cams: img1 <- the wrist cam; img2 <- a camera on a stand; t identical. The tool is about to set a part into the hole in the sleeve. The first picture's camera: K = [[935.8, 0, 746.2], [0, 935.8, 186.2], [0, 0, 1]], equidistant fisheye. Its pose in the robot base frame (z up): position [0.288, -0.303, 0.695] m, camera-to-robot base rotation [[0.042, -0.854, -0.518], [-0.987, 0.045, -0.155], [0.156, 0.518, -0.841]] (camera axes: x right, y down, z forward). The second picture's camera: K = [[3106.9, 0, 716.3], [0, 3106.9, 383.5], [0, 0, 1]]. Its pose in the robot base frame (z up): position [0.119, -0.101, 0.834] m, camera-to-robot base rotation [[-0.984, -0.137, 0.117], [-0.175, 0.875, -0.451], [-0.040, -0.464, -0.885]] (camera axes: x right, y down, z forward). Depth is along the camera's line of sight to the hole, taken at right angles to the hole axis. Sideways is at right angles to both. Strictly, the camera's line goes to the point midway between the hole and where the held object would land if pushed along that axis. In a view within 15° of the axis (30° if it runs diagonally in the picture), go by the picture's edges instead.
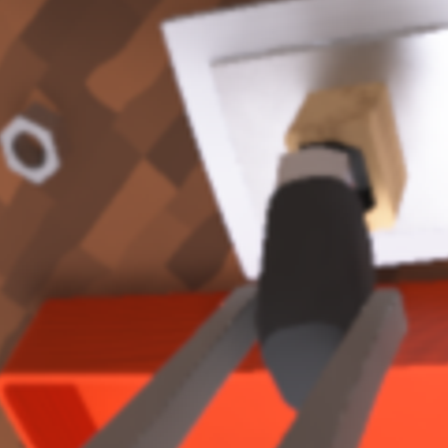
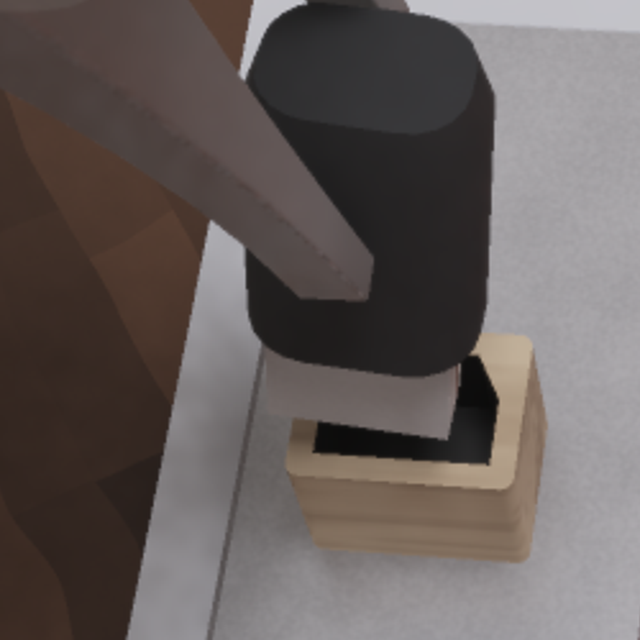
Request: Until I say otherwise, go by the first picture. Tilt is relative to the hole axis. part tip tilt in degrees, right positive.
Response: -12
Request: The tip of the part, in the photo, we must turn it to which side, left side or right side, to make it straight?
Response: right
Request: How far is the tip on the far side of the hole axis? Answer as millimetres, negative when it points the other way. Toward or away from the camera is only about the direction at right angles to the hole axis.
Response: -2
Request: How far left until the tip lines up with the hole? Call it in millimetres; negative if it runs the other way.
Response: -3
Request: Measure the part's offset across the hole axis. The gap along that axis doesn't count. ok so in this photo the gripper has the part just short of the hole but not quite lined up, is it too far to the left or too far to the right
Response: too far to the left
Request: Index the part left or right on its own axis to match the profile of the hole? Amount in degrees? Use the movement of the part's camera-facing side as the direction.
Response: 1° left
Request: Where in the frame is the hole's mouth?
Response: (339, 182)
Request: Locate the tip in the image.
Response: (323, 187)
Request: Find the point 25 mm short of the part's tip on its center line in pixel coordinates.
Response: (319, 269)
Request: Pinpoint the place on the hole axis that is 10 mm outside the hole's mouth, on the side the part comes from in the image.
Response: (329, 208)
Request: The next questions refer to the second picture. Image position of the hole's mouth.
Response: (409, 404)
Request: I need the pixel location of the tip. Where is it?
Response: (369, 379)
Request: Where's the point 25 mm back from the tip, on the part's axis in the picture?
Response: (367, 232)
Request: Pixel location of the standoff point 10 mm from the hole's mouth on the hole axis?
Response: (397, 362)
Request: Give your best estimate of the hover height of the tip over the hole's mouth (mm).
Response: 7
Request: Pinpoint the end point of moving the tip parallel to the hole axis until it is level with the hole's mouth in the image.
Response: (378, 410)
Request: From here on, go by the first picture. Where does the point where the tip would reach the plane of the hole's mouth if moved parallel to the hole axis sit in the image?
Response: (331, 168)
